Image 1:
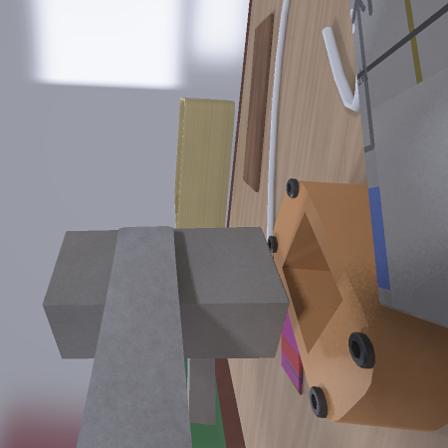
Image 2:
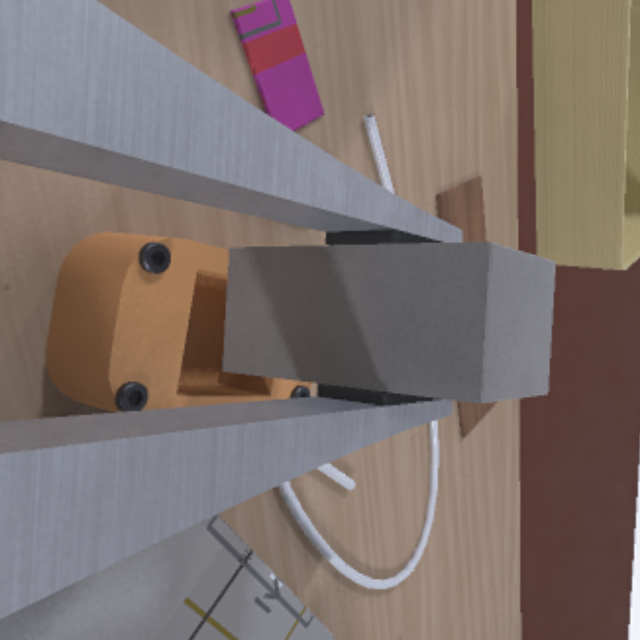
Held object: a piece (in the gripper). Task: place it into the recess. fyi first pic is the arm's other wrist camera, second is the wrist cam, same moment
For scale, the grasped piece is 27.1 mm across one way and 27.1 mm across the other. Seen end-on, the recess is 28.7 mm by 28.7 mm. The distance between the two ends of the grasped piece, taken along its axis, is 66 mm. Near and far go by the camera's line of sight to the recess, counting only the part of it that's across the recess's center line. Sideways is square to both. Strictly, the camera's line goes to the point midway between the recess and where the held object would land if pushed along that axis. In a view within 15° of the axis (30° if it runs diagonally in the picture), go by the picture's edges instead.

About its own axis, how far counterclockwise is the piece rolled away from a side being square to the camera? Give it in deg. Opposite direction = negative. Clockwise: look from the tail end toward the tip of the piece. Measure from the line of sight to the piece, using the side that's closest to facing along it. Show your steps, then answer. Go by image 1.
Across its tip, its midline runs from (257, 255) to (282, 330)
Square to the camera, that would run from (261, 246) to (275, 337)
So it's rolled about 35° counterclockwise
So: 35
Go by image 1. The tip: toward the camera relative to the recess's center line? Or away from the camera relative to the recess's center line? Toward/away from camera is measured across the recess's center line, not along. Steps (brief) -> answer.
Image 1: tip at (268, 289), recess at (306, 280)
Image 2: tip at (272, 312), recess at (236, 337)
Let g be the gap along the axis, d the offset away from image 1's camera, and s the offset downward in image 1
s ≈ 3.4 mm
In image 1 it looks 11.2 mm out along the axis: 0.93 g + 0.38 d - 0.01 s = 11.2
In image 2 it looks -7.3 mm across the axis (down is positive): -0.86 d - 0.5 s = -7.3
Solving: g = 9.4 mm, d = 6.5 mm
So: away
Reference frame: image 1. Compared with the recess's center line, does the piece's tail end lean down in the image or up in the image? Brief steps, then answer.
Tip at (268, 289)
50 mm back along its center line: (111, 291)
If it were straight, that would be at (111, 276)
The difference has a component of 15.0 px down in the image
At about 3.36 px/mm, that's 15.0 / 3.36 = 4.5 mm
Its tail end leans asin(4.5 / 50) = 5° that way, so its tip points up in the image
So: down
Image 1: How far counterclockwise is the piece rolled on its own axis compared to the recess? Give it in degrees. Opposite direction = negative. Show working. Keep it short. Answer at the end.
Across its tip, its midline runs from (257, 255) to (282, 330)
Matched to the recess, that would run from (257, 254) to (281, 332)
So it's rolled about 4° counterclockwise
So: 4
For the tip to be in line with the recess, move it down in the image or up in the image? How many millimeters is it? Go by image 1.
3.4 mm up
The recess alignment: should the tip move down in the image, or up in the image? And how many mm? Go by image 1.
3.4 mm up
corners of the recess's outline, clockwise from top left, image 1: (304, 211), (343, 299), (307, 354), (282, 267)
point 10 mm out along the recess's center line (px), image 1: (272, 277)
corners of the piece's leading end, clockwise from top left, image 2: (229, 249), (315, 263), (309, 366), (222, 369)
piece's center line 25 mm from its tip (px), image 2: (353, 316)
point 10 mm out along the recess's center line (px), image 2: (267, 342)
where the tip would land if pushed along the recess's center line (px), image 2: (244, 308)
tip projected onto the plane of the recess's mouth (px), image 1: (298, 291)
